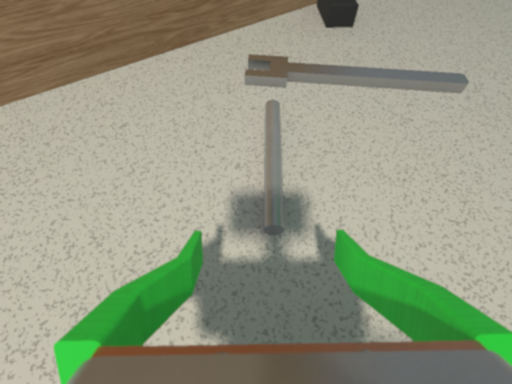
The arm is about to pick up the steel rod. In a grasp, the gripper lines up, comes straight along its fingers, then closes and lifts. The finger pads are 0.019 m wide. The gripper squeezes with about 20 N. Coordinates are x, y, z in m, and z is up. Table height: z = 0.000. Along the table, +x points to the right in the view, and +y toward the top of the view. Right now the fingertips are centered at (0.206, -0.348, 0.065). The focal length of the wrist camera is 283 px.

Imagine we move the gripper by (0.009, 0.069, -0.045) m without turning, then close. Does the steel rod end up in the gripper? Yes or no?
No

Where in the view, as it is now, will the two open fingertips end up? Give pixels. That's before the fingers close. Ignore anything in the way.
(230, 192) and (318, 191)

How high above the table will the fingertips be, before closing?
0.021 m
